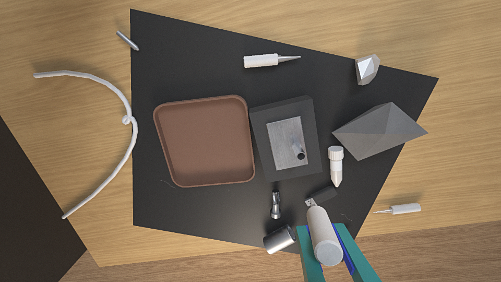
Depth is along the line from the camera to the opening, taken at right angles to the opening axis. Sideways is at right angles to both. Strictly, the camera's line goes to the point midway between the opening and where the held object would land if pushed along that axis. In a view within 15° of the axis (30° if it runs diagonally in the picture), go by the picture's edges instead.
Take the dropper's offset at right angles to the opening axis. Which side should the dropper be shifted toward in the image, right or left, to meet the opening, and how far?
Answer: Right, 7 mm

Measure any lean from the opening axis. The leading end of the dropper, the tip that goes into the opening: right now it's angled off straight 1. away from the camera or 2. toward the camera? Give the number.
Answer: 1

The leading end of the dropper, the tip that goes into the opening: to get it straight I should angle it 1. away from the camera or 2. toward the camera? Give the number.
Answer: 2

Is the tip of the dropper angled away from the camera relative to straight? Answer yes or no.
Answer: yes
